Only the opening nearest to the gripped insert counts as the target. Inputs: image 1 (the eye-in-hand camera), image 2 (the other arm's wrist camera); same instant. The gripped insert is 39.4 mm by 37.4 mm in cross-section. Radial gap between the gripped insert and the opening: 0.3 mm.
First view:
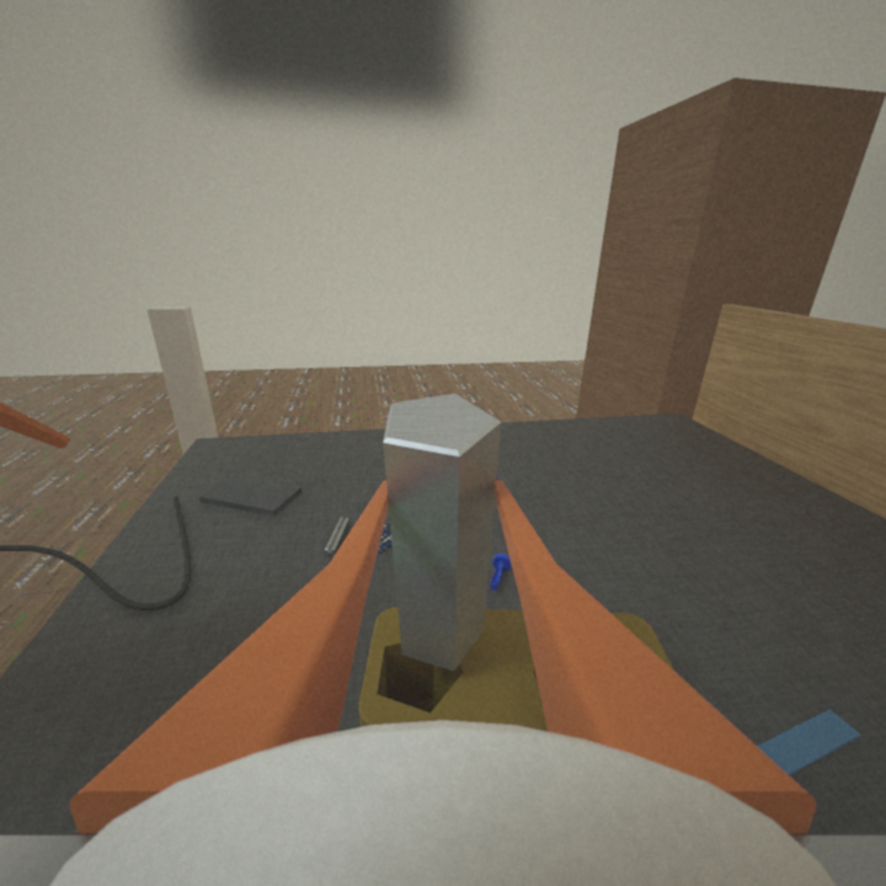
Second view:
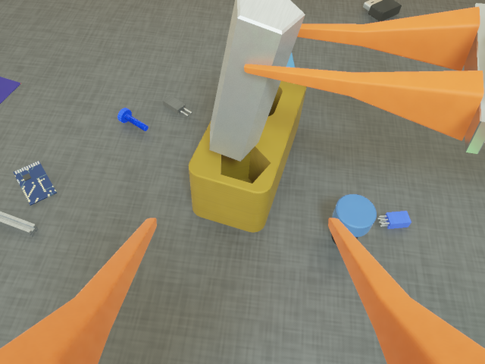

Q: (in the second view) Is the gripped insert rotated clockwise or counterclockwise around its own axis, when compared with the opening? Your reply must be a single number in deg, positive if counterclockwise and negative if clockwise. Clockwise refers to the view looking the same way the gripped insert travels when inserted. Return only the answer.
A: 1

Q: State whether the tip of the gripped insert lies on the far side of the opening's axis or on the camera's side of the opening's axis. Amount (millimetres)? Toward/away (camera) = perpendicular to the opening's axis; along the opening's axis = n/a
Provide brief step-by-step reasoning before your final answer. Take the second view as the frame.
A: The second view: tip at (231, 140), opening at (243, 162)
The first view: tip at (439, 631), opening at (418, 670)
Let g be the gap along the axis, d the offset away from the second view's camera, and s the offset to the right in the second view
s ≈ -9.9 mm
In the second view it looks 15.8 mm out along the axis: 0.63 g + 0.78 d + 0.02 s = 15.8
In the first view it looks 10.3 mm across the axis (right is positive): 0.98 d + 0.2 s = 10.3
Solving: g = 9.9 mm, d = 12.5 mm
Final answer: 12.5 mm to the far side

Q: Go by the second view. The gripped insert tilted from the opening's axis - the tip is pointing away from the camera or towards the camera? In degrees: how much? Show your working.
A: If it were straight, the gripped insert would be seen about 42° from end-on
It's seen about 39° from end-on
Its top leans 42 - 39 = 3° towards the camera, so its tip points away from the camera
Final answer: 3° away

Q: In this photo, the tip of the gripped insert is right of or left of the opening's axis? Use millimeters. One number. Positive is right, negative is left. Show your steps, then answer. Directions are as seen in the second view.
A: Tip at (231, 140), opening at (243, 162)
Gap along the axis ≈ 10.0 mm
Pushed straight in, it lands at (231, 148)
Its miss has a component of 12.9 px left
Scale that way ≈ 1.3 px/mm
Offset = 12.9 / 1.3 = 9.9 mm
Final answer: -9.9

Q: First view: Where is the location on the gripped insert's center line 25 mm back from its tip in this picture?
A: (439, 597)

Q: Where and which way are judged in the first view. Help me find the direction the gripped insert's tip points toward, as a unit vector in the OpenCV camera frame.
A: [0.00, 0.84, 0.55]

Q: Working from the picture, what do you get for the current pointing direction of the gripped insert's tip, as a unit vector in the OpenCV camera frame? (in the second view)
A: [-0.19, 0.53, 0.83]

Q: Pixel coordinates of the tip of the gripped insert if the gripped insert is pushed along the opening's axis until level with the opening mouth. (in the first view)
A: (439, 646)

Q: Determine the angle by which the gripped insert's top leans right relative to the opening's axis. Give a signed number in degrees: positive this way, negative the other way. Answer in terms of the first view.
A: -1
